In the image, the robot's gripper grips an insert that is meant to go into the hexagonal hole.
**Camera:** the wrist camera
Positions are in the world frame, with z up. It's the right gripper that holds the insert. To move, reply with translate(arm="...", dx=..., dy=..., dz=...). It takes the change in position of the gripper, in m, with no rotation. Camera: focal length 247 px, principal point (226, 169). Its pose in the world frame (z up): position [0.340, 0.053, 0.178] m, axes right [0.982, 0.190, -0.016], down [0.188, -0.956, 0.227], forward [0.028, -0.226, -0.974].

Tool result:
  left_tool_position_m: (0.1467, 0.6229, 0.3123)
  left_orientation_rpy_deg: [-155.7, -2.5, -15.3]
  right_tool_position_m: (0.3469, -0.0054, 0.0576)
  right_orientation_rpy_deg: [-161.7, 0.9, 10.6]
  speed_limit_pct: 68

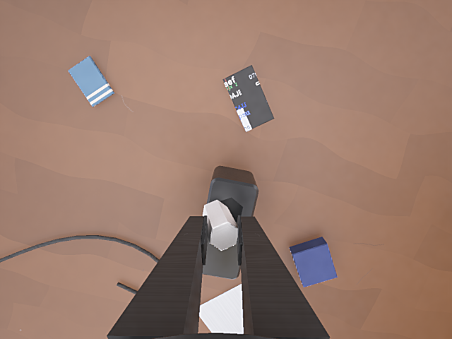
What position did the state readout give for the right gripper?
(0.3469, -0.0054, 0.0576)
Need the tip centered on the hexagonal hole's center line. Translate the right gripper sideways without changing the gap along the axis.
translate(arm="right", dx=0.0084, dy=0.0006, dz=0.0000)
